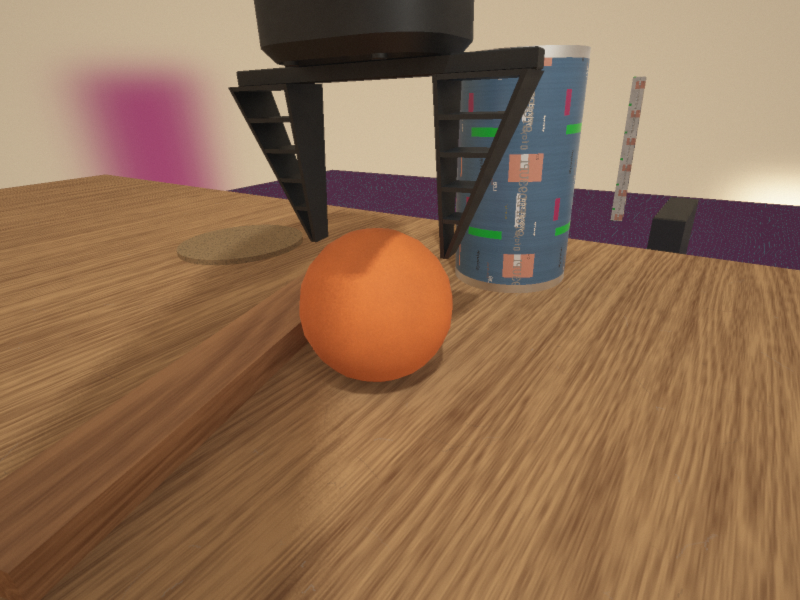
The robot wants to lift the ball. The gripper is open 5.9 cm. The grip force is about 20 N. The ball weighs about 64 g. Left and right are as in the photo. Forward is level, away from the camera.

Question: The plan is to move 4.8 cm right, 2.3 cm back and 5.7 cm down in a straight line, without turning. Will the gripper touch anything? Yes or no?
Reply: Yes
